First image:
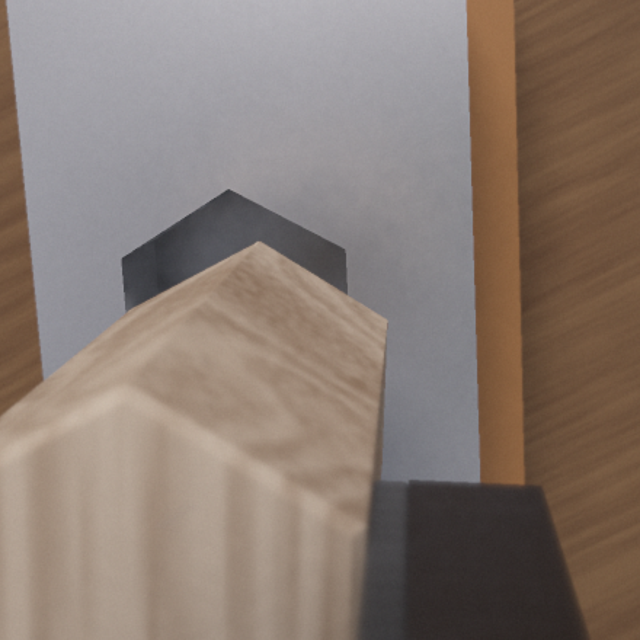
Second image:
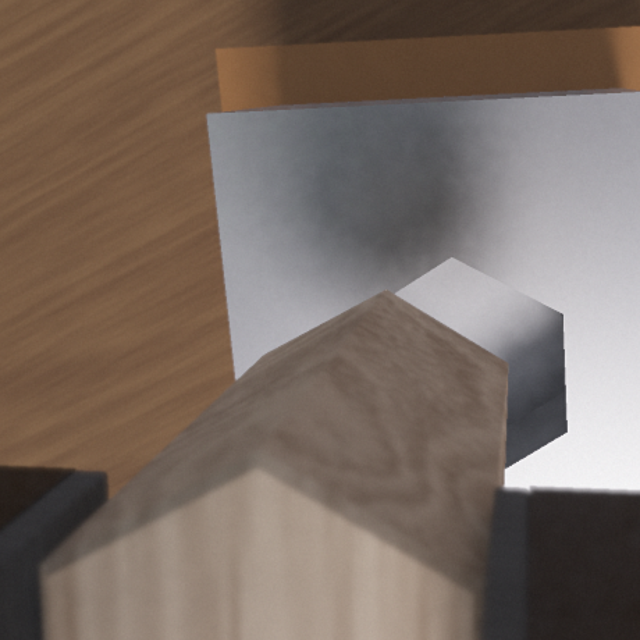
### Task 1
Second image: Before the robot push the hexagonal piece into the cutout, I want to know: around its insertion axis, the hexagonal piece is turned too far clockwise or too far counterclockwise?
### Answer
Too far clockwise
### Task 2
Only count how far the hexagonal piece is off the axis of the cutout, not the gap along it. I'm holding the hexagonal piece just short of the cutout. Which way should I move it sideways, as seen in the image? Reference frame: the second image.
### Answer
Right.
